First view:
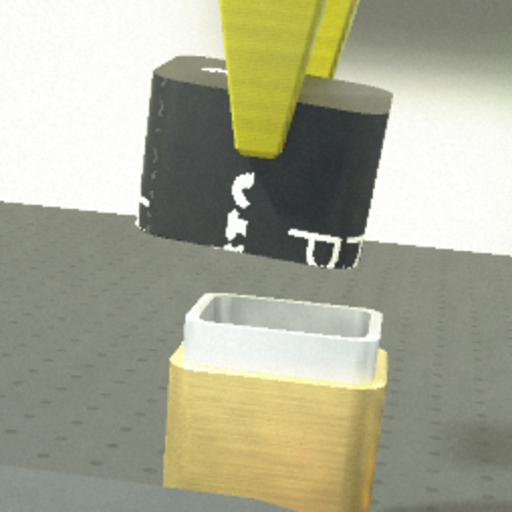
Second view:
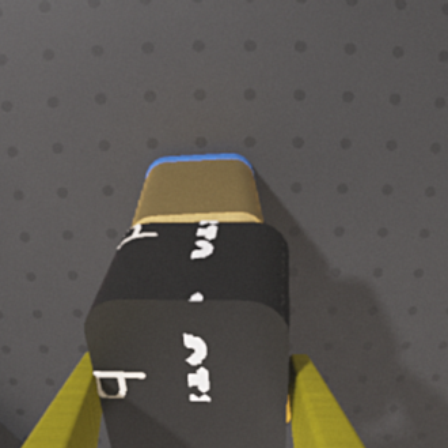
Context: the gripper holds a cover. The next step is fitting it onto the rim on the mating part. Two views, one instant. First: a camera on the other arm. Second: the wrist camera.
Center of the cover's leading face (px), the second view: x=207, y=311
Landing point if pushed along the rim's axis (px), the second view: x=207, y=277
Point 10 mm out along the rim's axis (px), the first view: x=291, y=272
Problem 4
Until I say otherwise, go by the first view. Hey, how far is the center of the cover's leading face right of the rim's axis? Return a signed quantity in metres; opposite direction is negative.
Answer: -0.009
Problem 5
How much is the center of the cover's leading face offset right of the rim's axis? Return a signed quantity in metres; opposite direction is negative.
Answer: -0.009
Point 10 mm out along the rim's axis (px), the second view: x=199, y=327
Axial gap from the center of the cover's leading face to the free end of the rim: 0.018 m
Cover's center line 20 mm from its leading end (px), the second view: x=198, y=362
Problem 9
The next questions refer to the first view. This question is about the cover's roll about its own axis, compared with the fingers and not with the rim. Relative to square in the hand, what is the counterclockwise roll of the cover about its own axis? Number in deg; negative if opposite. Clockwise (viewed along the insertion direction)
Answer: 4
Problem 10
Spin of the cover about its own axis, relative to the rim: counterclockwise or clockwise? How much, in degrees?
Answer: 0°
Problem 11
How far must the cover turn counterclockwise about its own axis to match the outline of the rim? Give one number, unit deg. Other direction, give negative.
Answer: 0
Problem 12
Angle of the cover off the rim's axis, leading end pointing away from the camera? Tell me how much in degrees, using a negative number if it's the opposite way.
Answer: 7
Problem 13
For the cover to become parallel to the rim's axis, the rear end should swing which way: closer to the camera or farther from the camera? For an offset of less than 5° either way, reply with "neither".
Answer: Farther
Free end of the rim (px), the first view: x=287, y=315
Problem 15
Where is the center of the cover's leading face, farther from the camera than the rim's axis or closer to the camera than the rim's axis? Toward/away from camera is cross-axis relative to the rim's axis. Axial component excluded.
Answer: Farther
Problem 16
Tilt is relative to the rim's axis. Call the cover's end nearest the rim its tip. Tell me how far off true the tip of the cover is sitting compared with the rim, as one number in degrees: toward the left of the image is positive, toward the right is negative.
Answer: 4°
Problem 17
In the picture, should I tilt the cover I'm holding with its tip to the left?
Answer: No
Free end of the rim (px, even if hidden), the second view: x=200, y=308
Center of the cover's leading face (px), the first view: x=254, y=229
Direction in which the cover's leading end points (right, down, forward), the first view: [-0.14, 0.87, 0.47]
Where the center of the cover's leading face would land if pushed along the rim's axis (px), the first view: x=247, y=308
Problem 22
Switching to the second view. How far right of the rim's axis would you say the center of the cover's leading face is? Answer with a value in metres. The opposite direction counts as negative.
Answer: 0.002
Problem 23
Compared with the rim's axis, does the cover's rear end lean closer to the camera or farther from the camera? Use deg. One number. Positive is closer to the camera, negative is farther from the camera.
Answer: -5
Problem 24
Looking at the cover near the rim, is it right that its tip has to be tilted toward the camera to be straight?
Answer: No
